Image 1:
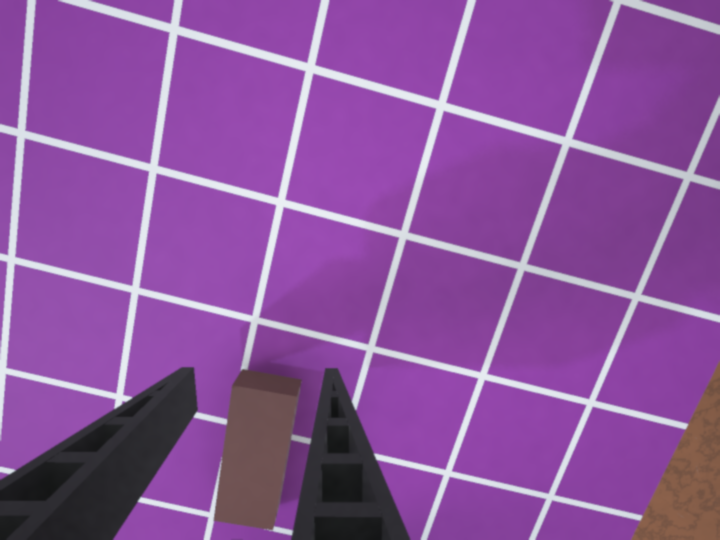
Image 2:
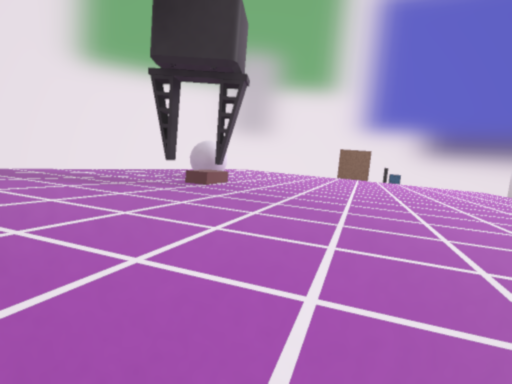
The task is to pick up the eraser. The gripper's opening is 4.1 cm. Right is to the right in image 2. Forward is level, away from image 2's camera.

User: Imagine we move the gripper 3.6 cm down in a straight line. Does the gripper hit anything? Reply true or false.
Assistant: true
